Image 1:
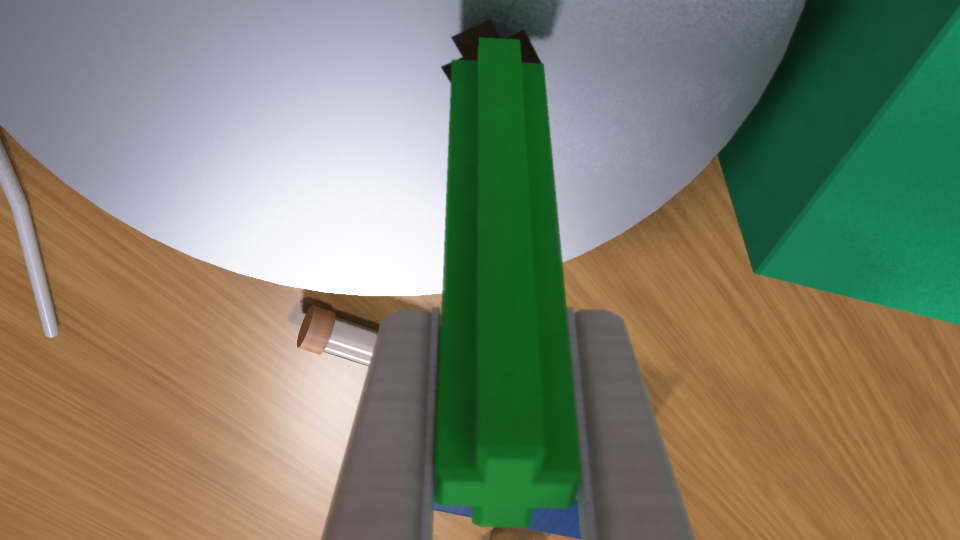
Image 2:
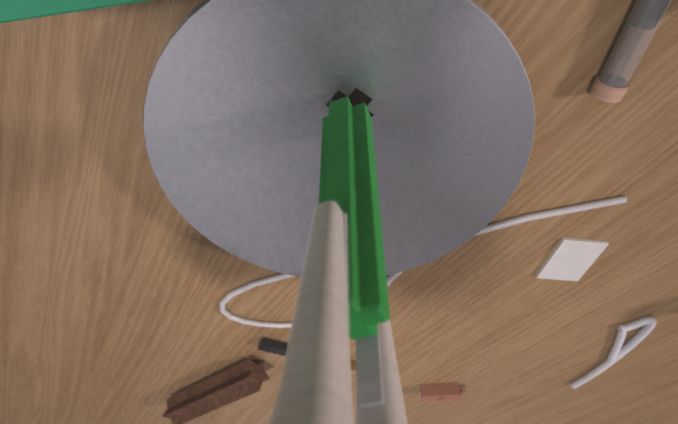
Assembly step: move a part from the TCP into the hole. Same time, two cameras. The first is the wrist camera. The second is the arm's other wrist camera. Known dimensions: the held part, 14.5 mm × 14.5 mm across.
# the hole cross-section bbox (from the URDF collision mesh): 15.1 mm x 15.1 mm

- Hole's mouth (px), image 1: (491, 65)
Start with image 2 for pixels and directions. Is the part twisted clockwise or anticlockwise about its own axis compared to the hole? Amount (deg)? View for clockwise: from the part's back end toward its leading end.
Clockwise, 29.7°
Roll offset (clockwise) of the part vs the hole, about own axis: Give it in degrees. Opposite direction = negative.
29.7
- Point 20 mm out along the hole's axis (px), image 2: (351, 146)
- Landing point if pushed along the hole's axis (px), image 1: (496, 60)
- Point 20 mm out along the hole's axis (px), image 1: (492, 138)
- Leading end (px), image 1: (496, 75)
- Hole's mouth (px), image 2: (350, 109)
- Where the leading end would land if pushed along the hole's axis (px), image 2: (346, 109)
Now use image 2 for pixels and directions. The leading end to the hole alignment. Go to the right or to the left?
Right
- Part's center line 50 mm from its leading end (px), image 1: (502, 304)
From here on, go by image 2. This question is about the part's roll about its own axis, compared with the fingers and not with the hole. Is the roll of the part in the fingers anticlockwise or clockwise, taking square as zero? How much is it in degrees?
Clockwise, 2.9°
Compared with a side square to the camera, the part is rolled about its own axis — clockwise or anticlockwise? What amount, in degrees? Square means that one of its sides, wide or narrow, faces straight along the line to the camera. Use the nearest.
Anticlockwise, 21.3°
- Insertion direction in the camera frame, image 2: [0.00, -0.71, 0.71]
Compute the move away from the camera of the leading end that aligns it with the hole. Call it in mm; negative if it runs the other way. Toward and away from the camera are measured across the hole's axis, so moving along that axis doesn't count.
0
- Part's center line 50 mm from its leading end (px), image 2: (349, 229)
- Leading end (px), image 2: (347, 116)
